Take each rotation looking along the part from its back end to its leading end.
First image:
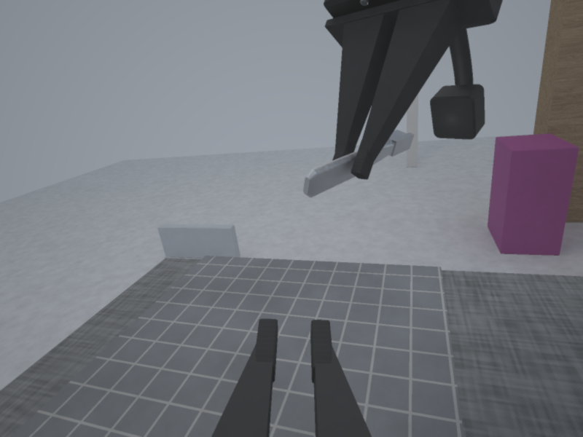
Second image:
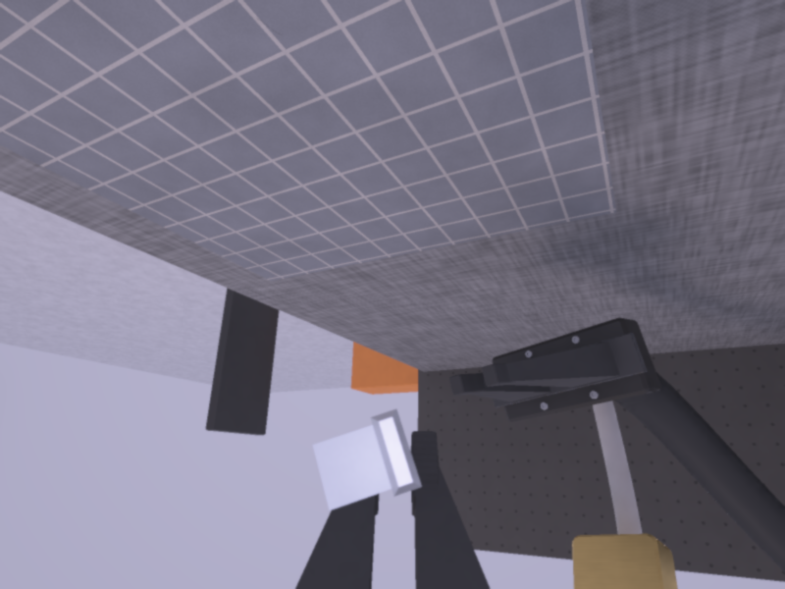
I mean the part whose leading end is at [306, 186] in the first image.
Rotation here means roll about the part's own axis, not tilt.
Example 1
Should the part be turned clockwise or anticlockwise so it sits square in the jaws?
Clockwise
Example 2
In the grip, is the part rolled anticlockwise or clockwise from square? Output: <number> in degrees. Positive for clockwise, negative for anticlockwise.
-19
